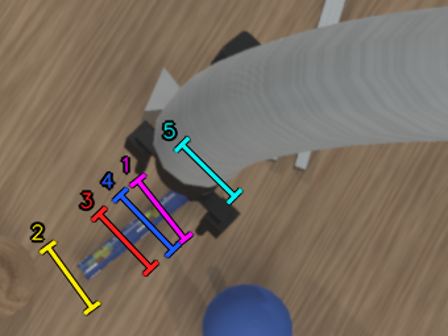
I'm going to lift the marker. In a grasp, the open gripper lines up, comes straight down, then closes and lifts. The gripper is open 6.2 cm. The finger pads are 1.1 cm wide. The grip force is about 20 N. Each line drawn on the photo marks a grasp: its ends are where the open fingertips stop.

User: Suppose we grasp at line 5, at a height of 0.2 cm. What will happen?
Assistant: It's held firmly, and lifts cleanly.
